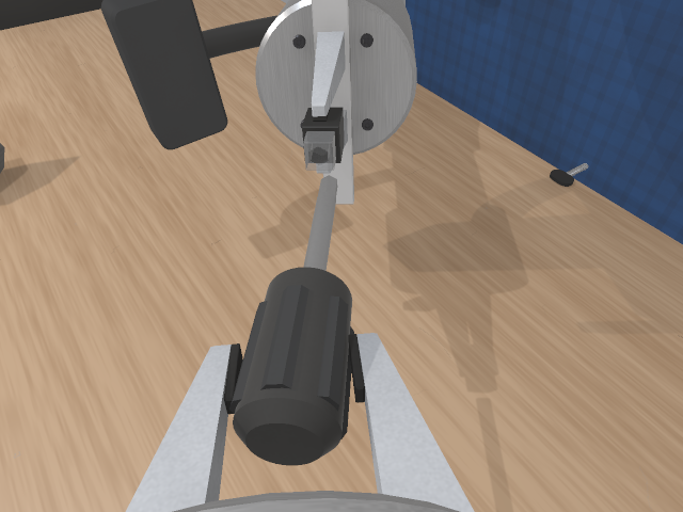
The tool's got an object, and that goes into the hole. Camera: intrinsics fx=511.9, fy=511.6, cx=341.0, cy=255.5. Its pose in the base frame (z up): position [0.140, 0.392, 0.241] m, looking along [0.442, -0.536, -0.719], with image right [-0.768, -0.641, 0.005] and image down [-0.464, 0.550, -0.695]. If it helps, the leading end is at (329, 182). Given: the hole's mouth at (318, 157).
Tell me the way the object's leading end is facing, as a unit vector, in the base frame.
[0.58, -0.81, -0.11]

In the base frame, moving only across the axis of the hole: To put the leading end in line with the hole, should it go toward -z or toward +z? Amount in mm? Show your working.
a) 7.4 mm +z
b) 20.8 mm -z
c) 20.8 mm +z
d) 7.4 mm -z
Move to the right ≈ -4.9 mm, along [-0.82, -0.54, -0.19]
Move away from the viewer ≈ -6.7 mm, along [0.08, 0.22, -0.97]
z: -4.9 × -0.19 + -6.7 × -0.97 = 7.4 mm
Answer: a

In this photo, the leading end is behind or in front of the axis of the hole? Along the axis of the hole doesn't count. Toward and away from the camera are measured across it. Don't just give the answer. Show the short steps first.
Leading end at (329, 182), hole at (318, 157)
Gap along the axis ≈ 2.1 mm
Pushed straight in, it lands at (330, 179)
Its miss has a component of 19.0 px away from the viewer
Scale that way ≈ 2.84 px/mm
Offset = 19.0 / 2.84 = 6.7 mm
Answer: Behind

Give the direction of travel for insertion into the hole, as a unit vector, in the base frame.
[0.57, -0.81, -0.14]

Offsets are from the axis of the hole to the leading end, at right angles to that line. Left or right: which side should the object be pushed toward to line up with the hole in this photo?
left

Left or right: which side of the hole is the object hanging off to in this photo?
right

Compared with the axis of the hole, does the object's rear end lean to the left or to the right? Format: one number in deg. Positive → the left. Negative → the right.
-1

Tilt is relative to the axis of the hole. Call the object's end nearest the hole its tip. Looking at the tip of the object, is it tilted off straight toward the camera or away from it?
Toward

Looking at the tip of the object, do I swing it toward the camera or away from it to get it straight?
Away

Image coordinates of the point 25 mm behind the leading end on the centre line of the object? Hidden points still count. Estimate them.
(321, 230)

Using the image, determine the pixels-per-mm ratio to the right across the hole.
3.3

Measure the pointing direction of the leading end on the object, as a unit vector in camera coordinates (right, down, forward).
[0.07, -0.64, 0.77]

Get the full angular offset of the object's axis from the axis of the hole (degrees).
2
